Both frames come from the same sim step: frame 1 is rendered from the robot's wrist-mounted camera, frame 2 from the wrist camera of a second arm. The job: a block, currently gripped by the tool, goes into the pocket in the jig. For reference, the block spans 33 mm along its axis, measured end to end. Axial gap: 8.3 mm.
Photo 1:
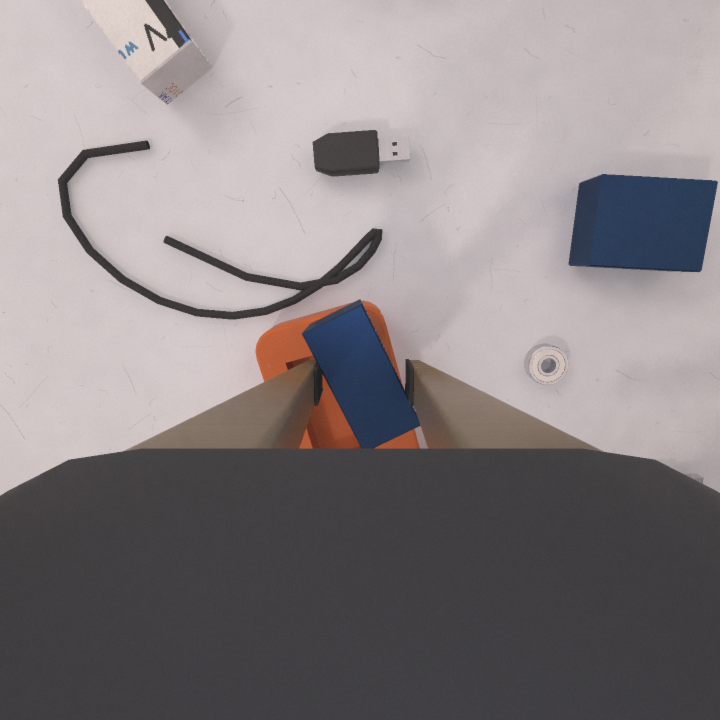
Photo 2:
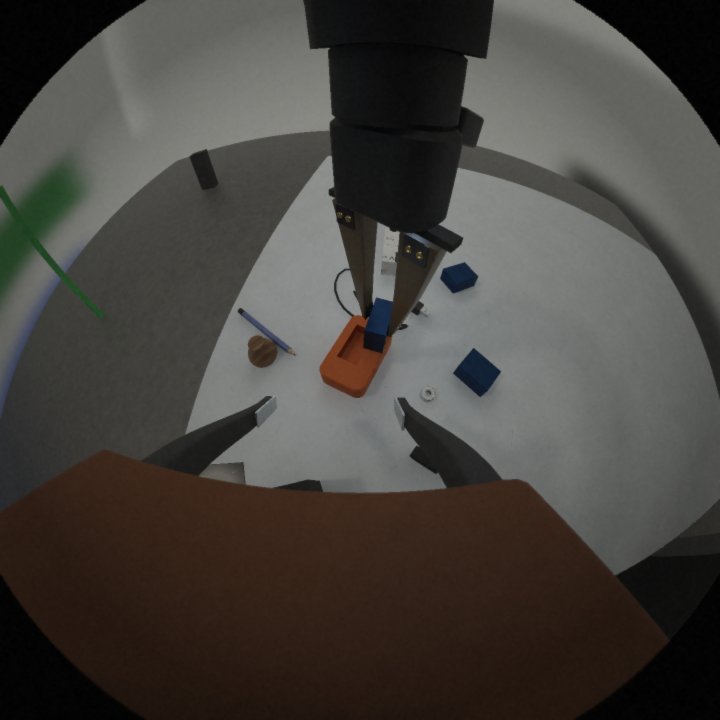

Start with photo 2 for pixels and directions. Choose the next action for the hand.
Tilt the block's back end 2° left, pivoting on its leading end. Turn it 11° clockwise, as seen from its back end. Move the block 22.2 mm left and 7.6 mm to the near side. Then guide it straight in.
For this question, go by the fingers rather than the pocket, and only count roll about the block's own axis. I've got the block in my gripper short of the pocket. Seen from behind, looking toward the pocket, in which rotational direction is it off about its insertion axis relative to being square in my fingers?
Counter-clockwise
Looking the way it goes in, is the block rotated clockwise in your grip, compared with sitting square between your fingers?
No
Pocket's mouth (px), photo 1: (331, 409)
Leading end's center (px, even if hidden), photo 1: (360, 363)
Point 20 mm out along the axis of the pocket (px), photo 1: (327, 425)
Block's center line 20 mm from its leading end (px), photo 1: (362, 372)
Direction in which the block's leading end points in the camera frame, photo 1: [-0.03, -0.18, 0.98]
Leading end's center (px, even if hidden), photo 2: (377, 334)
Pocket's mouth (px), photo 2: (356, 343)
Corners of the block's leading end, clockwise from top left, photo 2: (374, 316), (391, 321), (382, 353), (363, 348)
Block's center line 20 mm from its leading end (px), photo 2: (379, 323)
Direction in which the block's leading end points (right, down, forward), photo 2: [-0.03, 0.46, 0.89]
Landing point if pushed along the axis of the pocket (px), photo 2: (377, 338)
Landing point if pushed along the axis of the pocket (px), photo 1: (361, 358)
